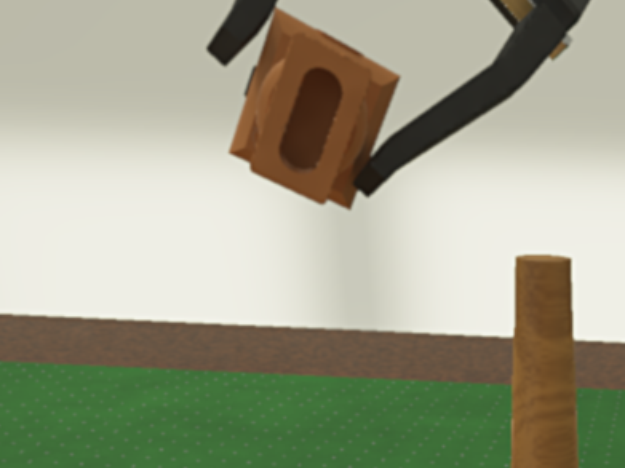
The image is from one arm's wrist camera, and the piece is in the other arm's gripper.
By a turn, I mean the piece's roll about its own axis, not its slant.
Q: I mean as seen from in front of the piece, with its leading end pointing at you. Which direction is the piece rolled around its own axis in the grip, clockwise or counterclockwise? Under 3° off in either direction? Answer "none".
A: counterclockwise
